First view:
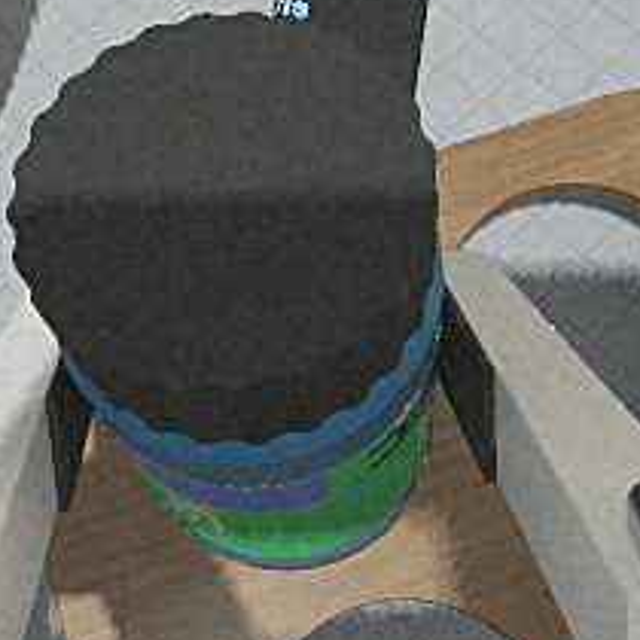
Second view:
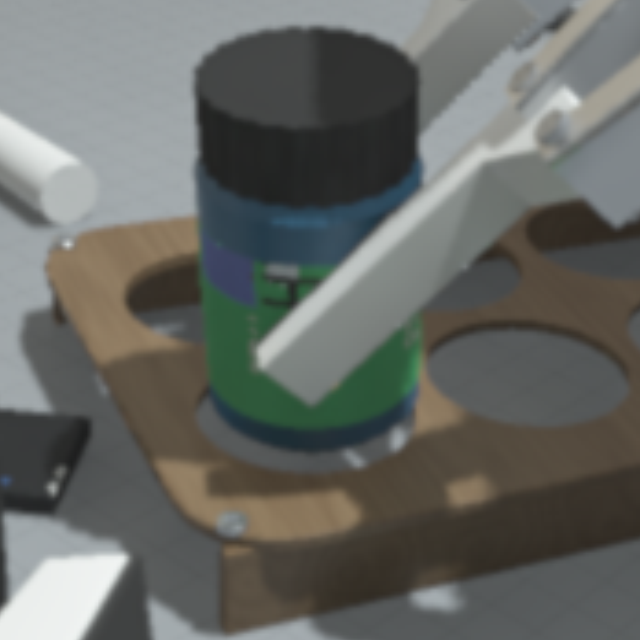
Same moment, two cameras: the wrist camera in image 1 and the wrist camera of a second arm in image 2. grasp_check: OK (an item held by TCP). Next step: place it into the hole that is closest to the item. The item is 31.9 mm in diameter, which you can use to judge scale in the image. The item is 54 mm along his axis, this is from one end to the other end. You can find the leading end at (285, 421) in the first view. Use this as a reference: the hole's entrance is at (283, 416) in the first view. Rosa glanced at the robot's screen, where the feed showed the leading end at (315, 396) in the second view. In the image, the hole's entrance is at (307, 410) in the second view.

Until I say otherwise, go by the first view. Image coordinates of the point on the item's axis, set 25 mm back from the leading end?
(261, 338)
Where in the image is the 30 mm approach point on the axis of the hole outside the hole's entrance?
(284, 331)
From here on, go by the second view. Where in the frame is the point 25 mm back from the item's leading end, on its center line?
(311, 257)
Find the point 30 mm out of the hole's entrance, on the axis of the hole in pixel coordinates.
(313, 234)
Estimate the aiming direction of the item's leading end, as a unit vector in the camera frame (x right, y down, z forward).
[-0.04, 0.80, 0.60]
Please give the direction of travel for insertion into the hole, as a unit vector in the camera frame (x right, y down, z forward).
[-0.09, 0.85, 0.52]
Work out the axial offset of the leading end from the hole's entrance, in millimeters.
2.5
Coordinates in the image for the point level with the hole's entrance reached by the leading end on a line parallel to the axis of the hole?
(314, 409)
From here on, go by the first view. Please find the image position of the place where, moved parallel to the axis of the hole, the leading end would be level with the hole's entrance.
(285, 426)
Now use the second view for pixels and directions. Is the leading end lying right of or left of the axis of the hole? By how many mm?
1.2 mm right
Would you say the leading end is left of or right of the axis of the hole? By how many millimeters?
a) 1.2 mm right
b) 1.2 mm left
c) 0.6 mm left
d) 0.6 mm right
a
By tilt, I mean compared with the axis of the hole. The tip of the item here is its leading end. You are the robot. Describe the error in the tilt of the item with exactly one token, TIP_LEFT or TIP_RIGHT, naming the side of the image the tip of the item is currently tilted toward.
TIP_RIGHT
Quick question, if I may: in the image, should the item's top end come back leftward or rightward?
It should come back 3° rightward.
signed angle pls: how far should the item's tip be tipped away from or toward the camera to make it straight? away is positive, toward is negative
-5°
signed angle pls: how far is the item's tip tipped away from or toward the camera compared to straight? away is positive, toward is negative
+5°
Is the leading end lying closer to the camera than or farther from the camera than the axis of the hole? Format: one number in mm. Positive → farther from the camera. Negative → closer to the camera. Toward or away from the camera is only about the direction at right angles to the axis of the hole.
+0.2
